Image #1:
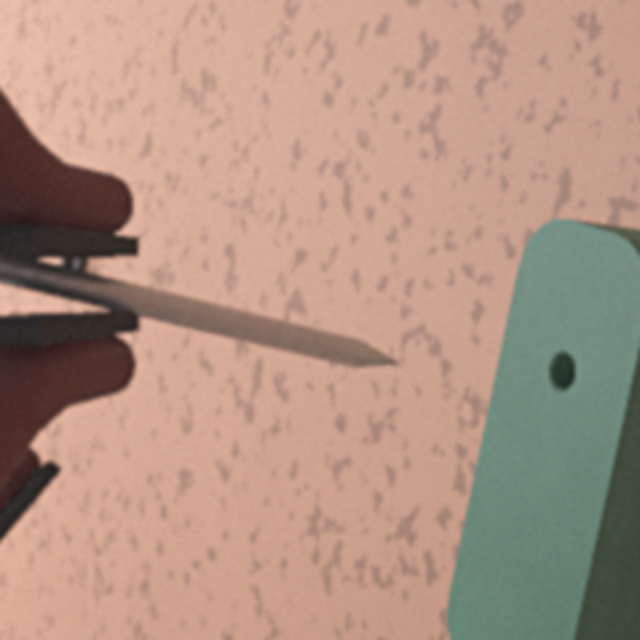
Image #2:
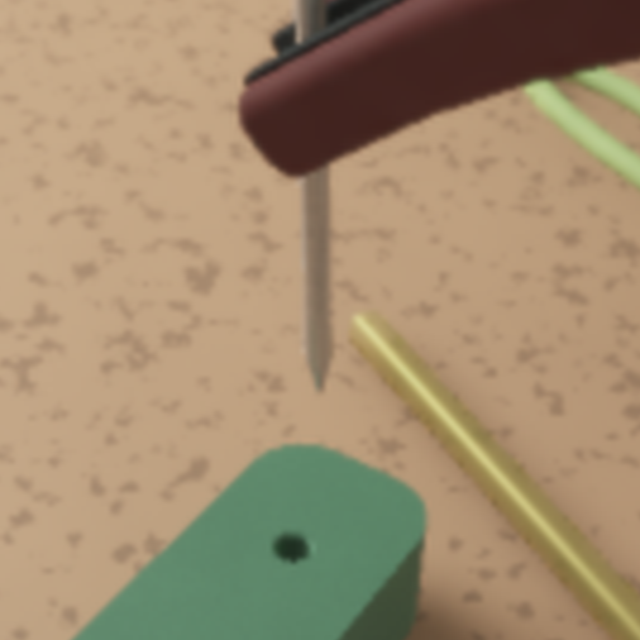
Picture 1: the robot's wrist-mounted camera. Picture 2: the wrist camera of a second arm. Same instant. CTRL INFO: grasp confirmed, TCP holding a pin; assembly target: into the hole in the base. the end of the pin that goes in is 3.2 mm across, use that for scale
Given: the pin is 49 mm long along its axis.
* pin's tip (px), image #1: (396, 363)
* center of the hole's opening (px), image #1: (562, 371)
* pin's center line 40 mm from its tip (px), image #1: (27, 273)
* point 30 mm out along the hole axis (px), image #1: (348, 359)
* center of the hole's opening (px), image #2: (293, 547)
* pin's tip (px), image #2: (319, 394)
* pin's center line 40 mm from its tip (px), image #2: (311, 33)
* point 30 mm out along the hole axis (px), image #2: (299, 356)
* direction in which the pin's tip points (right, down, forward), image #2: [0.02, 0.86, 0.50]
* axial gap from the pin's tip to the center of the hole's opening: 2.6 cm
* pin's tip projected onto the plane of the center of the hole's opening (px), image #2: (312, 553)
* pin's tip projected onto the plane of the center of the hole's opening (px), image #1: (576, 373)
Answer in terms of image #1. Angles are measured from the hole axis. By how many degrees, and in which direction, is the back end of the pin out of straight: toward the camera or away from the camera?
6°, away from the camera
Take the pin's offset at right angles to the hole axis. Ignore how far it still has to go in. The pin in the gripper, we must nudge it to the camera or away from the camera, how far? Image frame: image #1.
Away from the camera, 3 mm.
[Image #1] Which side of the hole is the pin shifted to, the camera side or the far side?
The camera side, 3 mm.
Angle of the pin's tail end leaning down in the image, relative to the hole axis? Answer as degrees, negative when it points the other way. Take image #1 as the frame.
-9
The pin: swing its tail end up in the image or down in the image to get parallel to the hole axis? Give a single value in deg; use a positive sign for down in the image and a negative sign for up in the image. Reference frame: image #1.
9
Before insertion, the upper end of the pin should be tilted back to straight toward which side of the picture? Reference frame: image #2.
Right
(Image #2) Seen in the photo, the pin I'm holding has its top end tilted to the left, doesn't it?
Yes
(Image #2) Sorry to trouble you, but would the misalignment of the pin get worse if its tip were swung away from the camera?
No
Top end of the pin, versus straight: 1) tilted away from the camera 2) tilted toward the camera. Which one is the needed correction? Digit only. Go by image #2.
2
